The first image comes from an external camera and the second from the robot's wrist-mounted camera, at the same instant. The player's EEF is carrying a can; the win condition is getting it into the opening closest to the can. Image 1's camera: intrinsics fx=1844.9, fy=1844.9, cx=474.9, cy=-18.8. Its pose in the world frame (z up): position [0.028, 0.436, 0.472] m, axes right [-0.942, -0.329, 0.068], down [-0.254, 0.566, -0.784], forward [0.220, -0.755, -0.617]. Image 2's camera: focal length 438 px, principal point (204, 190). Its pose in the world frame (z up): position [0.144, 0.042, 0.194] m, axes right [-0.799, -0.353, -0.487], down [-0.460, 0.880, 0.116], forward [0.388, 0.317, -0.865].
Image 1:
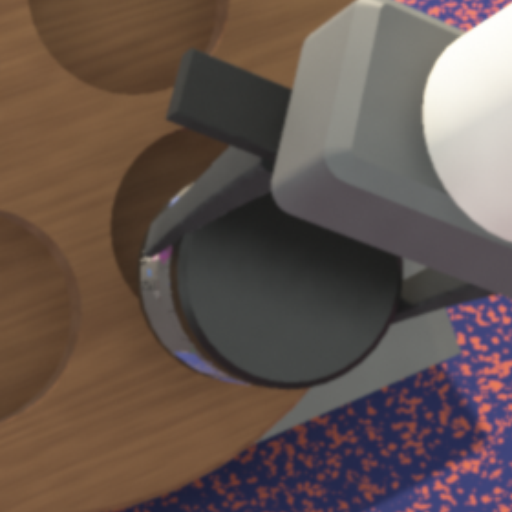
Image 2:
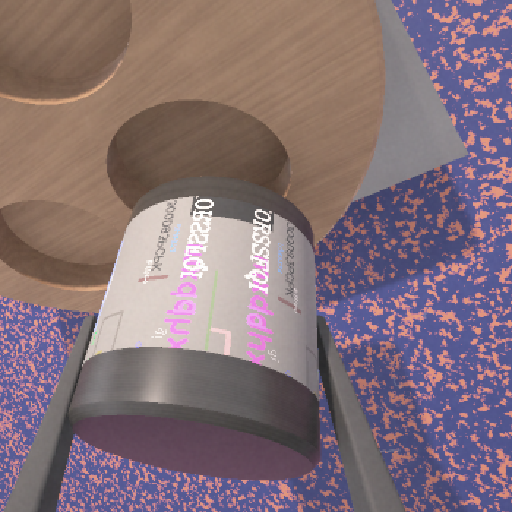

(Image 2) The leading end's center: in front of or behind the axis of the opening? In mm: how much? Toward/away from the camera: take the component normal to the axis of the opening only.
Behind, 12.4 mm
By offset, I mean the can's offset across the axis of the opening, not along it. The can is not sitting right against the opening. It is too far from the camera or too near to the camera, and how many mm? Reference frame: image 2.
Too far from the camera, by 12.4 mm.
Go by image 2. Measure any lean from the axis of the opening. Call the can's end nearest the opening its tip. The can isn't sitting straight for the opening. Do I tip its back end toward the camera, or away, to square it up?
Toward
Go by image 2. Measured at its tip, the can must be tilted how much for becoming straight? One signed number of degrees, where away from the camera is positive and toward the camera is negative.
+3.1°
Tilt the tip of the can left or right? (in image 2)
Left
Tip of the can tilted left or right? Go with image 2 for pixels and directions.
Right
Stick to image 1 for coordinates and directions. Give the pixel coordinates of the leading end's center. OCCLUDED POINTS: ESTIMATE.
(238, 274)
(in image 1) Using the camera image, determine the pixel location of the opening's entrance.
(212, 226)
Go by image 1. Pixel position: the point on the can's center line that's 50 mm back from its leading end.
(281, 271)
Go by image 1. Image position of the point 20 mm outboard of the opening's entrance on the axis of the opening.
(232, 221)
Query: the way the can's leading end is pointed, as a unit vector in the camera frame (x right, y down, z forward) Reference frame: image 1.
[-0.35, 0.16, 0.92]
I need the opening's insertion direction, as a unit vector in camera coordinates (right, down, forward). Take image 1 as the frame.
[-0.41, 0.19, 0.89]
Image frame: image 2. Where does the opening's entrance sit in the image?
(197, 178)
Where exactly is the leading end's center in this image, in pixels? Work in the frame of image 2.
(220, 235)
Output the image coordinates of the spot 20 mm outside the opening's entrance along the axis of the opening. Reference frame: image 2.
(192, 223)
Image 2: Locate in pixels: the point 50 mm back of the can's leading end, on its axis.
(198, 390)
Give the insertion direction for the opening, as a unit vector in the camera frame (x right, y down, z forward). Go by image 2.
[0.08, -0.71, 0.70]
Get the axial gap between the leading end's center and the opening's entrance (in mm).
13.5 mm
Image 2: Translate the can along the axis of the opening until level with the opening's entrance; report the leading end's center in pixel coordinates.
(222, 205)
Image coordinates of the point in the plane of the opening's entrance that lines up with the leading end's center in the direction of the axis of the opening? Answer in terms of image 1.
(225, 276)
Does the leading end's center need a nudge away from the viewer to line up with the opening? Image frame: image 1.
No
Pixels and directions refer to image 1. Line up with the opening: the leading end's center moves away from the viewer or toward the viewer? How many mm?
Toward, 1.1 mm
